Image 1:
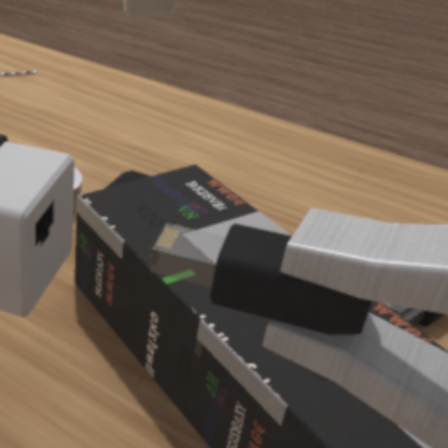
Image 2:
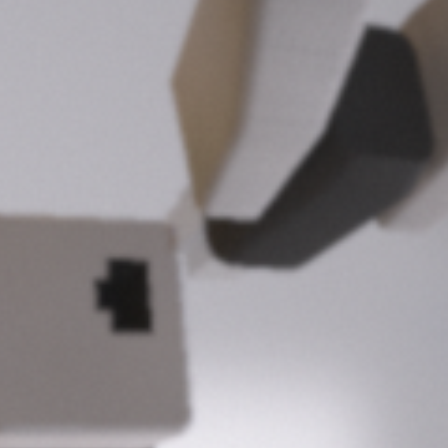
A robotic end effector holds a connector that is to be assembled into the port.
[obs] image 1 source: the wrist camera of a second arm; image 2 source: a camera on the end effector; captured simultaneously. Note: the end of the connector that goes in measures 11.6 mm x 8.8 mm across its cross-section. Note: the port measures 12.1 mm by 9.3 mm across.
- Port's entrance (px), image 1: (45, 222)
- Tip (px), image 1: (157, 246)
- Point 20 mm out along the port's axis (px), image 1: (119, 240)
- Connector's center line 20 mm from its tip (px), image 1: (243, 267)
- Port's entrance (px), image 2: (129, 295)
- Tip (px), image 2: (205, 238)
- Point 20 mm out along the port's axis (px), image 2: (174, 258)
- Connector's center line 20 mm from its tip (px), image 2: (268, 183)
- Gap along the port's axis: 29.4 mm
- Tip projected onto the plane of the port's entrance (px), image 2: (135, 295)
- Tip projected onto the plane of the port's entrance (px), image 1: (45, 220)
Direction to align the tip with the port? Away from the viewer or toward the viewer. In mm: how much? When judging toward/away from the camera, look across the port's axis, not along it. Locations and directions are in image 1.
0.5 mm away
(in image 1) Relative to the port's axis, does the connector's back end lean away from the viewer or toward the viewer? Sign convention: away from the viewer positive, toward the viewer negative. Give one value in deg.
-1
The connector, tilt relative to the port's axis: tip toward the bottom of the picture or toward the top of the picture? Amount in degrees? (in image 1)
0°
